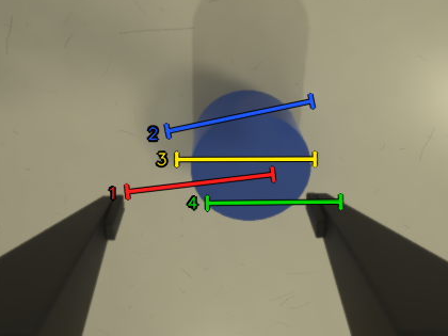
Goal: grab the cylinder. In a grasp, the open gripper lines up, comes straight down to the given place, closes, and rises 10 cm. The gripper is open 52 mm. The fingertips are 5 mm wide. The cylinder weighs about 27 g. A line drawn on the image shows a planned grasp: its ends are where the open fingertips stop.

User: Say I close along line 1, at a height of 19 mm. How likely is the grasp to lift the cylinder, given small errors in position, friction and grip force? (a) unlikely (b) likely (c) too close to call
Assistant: a
